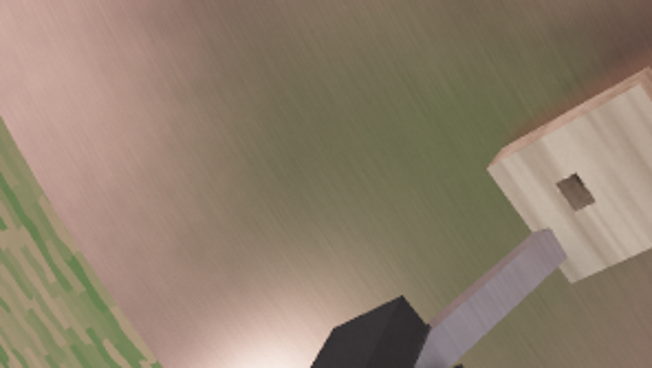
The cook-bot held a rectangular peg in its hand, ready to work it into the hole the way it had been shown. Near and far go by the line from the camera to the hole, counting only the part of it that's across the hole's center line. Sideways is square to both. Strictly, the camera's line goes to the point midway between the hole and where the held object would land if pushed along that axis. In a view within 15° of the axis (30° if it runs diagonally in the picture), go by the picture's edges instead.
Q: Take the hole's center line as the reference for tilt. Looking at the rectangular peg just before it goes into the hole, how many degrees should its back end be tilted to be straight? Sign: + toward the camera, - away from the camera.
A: +13°
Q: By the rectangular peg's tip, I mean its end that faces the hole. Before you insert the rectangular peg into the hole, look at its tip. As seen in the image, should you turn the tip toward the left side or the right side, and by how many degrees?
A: The left side, 15 degrees
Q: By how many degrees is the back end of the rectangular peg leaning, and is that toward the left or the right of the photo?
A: 15°, toward the left.
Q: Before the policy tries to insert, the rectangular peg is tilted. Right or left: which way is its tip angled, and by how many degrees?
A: Right, 15 degrees
